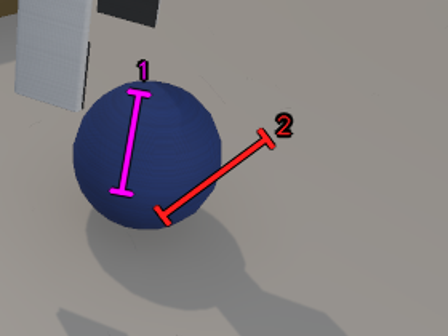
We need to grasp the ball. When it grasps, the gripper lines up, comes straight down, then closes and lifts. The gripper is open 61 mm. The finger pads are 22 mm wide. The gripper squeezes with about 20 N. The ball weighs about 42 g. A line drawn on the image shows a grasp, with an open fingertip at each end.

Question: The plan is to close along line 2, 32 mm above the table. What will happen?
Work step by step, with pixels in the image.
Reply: Open fingertips: (162, 215) and (266, 138)
Way in: clear.
The fingers overlap it by 13 mm from their tips.
They only catch its edge, so the first finger pushes it aside.
Answer: A finger catches its edge, and pushes it aside.
